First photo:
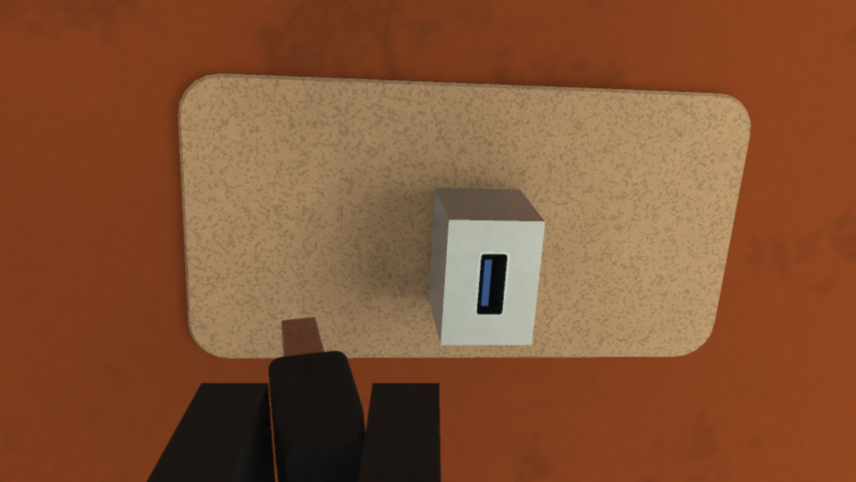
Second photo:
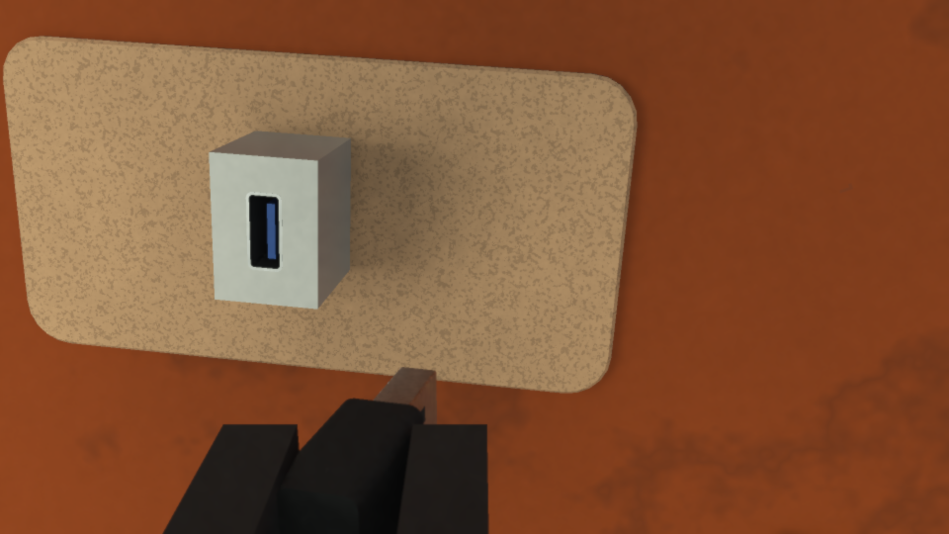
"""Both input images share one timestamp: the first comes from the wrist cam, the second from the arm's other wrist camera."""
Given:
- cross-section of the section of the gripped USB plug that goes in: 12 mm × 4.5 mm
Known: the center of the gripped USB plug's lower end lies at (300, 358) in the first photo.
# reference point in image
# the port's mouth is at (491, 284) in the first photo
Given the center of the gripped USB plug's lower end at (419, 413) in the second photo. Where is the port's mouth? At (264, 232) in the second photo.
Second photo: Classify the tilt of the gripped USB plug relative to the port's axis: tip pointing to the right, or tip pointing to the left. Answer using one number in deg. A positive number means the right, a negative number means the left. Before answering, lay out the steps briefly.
Tip at (419, 413)
20 mm back along its center line: (357, 500)
If it were straight, that would be at (383, 506)
The difference has a component of 26.2 px to the left
At about 9.87 px/mm, that's 26.2 / 9.87 = 2.7 mm
Its tail end leans asin(2.7 / 20) = 8° that way, so its tip points to the right
Final answer: +8
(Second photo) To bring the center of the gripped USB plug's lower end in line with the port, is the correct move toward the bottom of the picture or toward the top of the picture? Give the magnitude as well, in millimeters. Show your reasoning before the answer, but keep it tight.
Tip at (419, 413), port at (264, 232)
Gap along the axis ≈ 43.9 mm
Pushed straight in, it lands at (466, 292)
Its miss has a component of 53.4 px toward the bottom of the picture
Scale that way ≈ 5.7 px/mm
Offset = 53.4 / 5.7 = 9.4 mm
Final answer: up, 9.4 mm
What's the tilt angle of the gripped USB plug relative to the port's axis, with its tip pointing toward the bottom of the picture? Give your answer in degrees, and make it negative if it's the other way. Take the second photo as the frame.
+1
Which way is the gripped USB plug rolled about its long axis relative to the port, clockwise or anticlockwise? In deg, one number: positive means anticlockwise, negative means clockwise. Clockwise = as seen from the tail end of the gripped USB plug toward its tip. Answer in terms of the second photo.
+3
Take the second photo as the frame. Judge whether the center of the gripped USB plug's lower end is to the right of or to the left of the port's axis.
right
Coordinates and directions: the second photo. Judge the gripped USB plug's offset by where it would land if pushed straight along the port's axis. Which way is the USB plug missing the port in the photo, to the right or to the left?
It's missing it to the right.
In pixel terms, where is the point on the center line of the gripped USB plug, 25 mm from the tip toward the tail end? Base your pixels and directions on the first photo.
(323, 472)
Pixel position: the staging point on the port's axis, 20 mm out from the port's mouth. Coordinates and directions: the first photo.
(513, 330)
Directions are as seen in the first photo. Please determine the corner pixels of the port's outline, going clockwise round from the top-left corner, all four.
(481, 253), (507, 254), (502, 314), (476, 314)
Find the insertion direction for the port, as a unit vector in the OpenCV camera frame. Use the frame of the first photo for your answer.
[-0.11, -0.34, 0.93]
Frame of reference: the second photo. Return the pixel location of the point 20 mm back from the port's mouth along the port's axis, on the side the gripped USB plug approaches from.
(217, 268)
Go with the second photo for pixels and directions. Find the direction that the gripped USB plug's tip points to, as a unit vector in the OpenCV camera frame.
[0.25, -0.28, 0.93]
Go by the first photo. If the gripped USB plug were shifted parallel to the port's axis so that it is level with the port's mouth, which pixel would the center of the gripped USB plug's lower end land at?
(310, 245)
